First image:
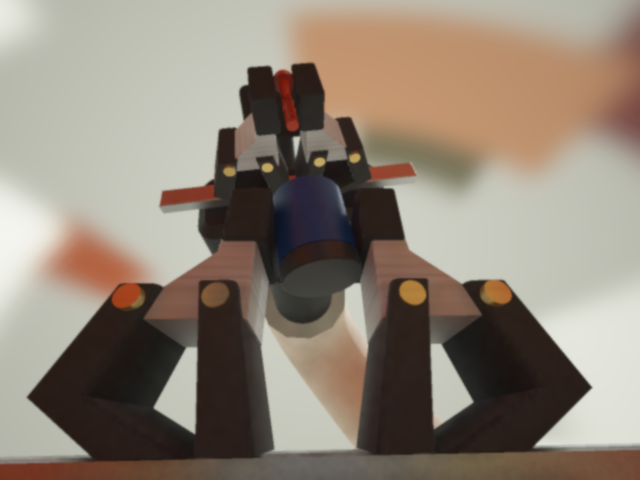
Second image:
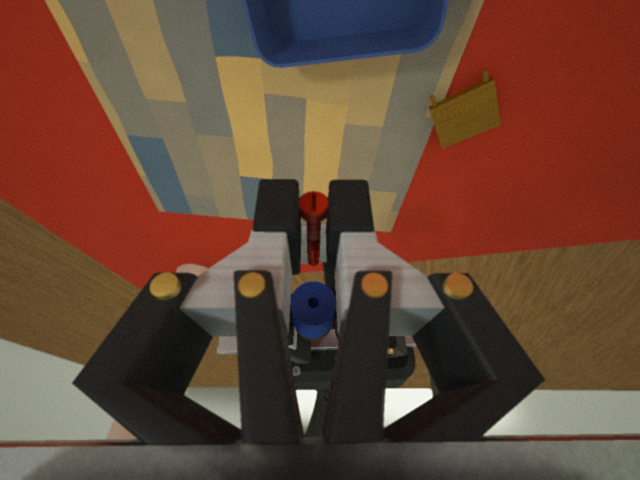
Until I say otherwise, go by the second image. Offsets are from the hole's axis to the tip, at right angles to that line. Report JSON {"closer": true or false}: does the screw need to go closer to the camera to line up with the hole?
{"closer": true}
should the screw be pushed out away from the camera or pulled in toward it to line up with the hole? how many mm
pulled in toward the camera, 3 mm
